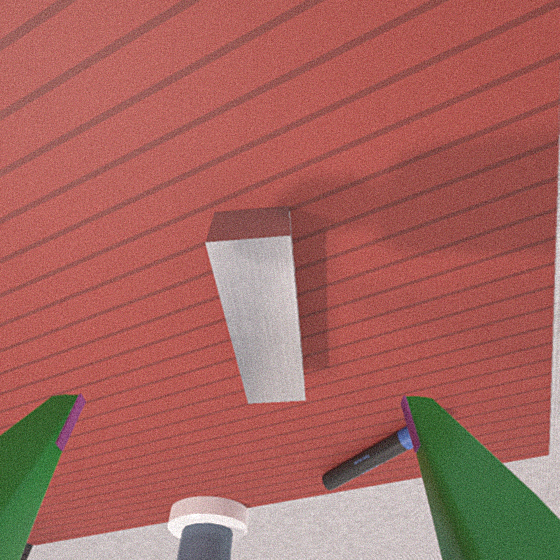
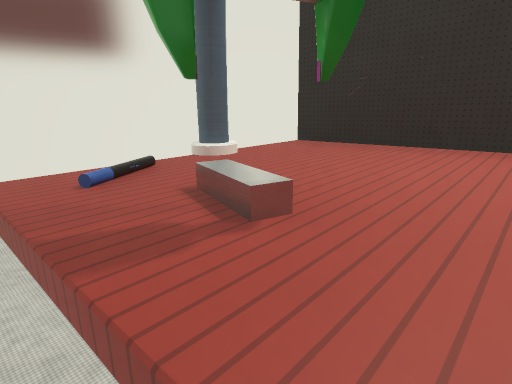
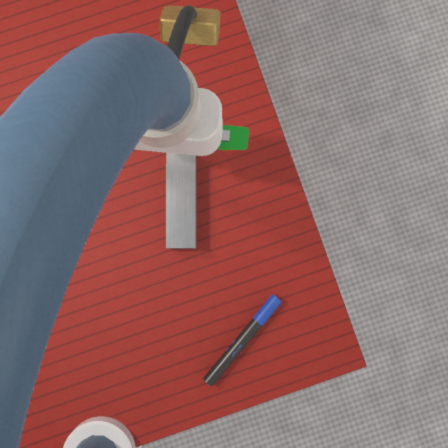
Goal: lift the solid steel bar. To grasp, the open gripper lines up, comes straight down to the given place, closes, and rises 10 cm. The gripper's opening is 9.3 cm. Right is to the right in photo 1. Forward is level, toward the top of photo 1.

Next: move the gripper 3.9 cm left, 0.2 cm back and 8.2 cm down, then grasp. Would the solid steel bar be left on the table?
Yes

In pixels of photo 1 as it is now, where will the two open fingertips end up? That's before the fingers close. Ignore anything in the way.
(76, 246) and (274, 247)

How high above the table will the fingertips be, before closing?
1.8 cm
